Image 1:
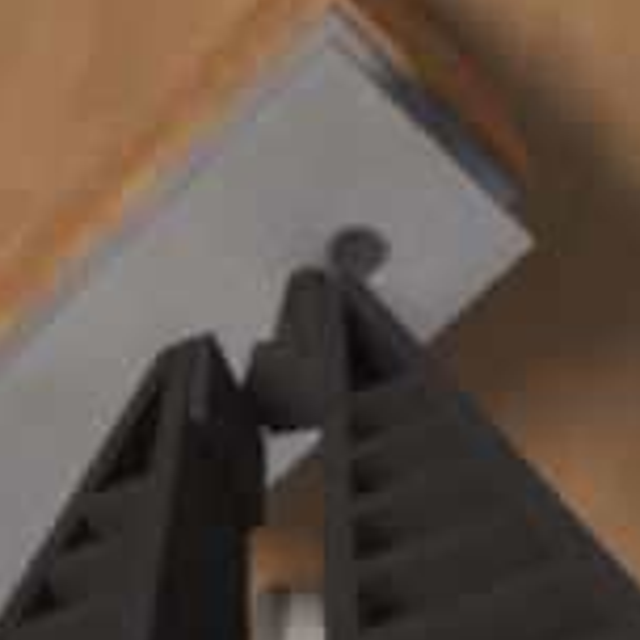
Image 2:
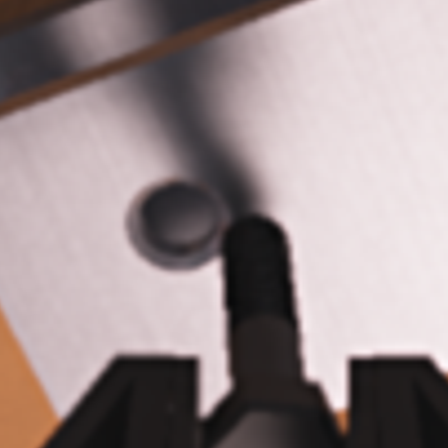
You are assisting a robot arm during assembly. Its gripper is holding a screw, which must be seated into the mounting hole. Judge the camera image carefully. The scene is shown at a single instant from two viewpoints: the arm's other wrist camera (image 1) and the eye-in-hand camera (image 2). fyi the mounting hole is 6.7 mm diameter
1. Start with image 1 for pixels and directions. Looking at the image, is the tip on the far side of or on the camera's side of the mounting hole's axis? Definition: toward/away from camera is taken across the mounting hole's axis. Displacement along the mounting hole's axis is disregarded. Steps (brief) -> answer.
Image 1: tip at (310, 288), mounting hole at (358, 258)
Image 2: tip at (254, 244), mounting hole at (178, 225)
Let g be the gap along the axis, d the offset away from image 1's camera, and s the offset to the right in image 1
s ≈ -5.7 mm
In image 1 it looks 3.4 mm out along the axis: 0.33 g + 0.94 d + 0.04 s = 3.4
In image 2 it looks 1.0 mm out along the axis: 0.43 g - 0.86 d - 0.28 s = 1.0
Solving: g = 3.7 mm, d = 2.6 mm
Answer: far side
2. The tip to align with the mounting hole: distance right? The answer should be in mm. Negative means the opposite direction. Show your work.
Tip at (310, 288), mounting hole at (358, 258)
Gap along the axis ≈ 3.7 mm
Pushed straight in, it lands at (310, 277)
Its miss has a component of 47.0 px left
Scale that way ≈ 8.22 px/mm
Offset = 47.0 / 8.22 = 5.7 mm
Answer: 5.7
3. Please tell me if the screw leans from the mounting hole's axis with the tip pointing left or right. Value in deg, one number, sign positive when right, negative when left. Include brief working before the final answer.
Tip at (310, 288)
30 mm back along its center line: (288, 386)
If it were straight, that would be at (306, 391)
The difference has a component of 18.1 px left
At about 9.71 px/mm, that's 18.1 / 9.71 = 1.9 mm
Its tail end leans asin(1.9 / 30) = 4° that way, so its tip points right
Answer: 4
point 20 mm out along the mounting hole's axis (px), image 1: (360, 319)
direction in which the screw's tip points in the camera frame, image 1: [0.05, -0.38, 0.93]
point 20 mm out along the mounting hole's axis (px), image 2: (169, 341)
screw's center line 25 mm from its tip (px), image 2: (270, 410)
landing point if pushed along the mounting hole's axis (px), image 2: (255, 224)
